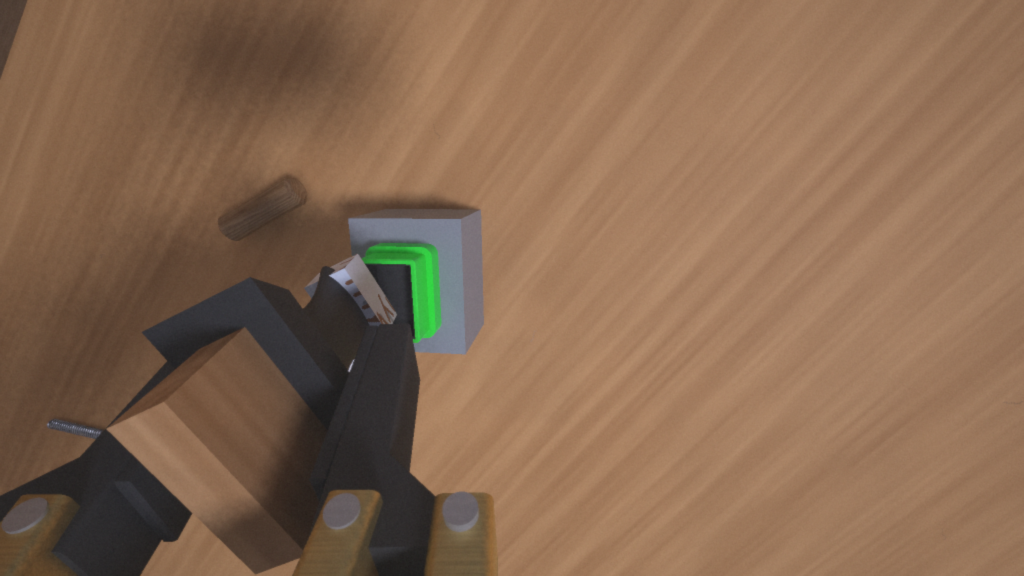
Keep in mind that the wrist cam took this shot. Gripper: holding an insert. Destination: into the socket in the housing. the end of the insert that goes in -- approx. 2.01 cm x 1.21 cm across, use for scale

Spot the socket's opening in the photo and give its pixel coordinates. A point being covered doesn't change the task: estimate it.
(388, 301)
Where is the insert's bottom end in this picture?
(360, 292)
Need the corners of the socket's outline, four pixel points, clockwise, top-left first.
(363, 265), (408, 266), (413, 337), (370, 335)
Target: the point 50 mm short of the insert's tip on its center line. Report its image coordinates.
(280, 403)
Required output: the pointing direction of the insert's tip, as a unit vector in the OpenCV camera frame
[0.00, -0.40, 0.92]
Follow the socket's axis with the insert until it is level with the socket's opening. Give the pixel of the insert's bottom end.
(372, 285)
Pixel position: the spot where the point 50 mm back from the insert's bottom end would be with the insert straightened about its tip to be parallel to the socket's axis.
(236, 365)
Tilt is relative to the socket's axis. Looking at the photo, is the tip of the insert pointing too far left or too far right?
It's pointing too far left.
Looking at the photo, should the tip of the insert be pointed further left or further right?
It should be pointed further right.
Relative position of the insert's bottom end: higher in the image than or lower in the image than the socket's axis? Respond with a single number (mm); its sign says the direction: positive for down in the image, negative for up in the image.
-5.0
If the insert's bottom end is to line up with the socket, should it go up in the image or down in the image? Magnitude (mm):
down, 5.0 mm
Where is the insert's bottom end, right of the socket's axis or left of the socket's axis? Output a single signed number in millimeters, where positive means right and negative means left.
-4.7
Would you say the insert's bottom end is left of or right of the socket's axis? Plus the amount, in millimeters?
left, 4.7 mm
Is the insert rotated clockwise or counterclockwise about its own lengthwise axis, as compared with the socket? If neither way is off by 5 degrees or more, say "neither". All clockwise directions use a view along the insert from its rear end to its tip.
counterclockwise
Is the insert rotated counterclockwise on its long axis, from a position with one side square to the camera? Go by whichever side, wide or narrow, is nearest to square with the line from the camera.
no
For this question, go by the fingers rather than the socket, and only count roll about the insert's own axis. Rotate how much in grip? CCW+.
-25°
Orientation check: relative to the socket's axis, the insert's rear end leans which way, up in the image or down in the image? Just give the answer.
down
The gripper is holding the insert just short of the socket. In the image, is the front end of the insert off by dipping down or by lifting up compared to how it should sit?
up
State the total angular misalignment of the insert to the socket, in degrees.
12 degrees
